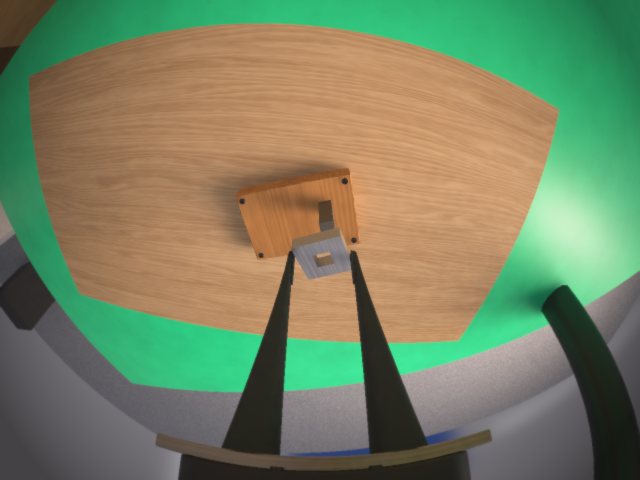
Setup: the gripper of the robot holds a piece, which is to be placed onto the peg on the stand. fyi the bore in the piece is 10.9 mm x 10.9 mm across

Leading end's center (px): [323, 250]
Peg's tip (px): [327, 228]
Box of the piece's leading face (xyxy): [291, 226, 352, 270]
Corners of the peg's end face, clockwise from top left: [318, 223], [333, 220], [335, 233], [321, 235]
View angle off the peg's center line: 29°
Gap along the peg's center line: 23.5 mm
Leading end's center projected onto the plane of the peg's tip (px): [322, 232]
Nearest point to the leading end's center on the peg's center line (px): [328, 246]
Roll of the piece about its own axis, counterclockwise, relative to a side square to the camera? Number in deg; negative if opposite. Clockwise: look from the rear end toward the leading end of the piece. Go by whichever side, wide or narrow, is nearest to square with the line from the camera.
17
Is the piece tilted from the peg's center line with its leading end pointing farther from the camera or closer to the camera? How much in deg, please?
Closer, 11°
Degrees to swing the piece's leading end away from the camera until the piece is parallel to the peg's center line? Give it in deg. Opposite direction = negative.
11
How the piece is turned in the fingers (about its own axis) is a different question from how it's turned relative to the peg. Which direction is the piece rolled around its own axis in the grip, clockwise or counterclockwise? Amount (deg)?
Counterclockwise, 19°
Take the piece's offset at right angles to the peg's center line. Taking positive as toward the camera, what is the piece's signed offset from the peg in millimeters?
-2.8 mm
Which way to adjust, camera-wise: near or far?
Near.
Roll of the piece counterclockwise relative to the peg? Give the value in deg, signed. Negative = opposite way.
8
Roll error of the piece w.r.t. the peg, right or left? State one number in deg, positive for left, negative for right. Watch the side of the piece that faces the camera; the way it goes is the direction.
8
